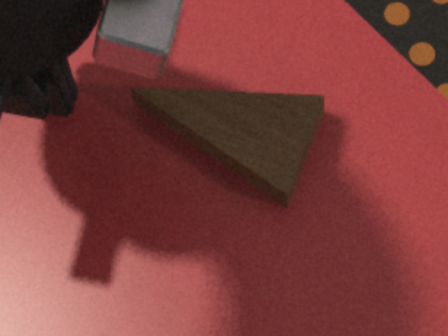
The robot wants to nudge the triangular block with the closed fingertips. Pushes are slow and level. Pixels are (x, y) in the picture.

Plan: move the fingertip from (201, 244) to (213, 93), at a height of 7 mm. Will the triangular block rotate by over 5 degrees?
Yes.
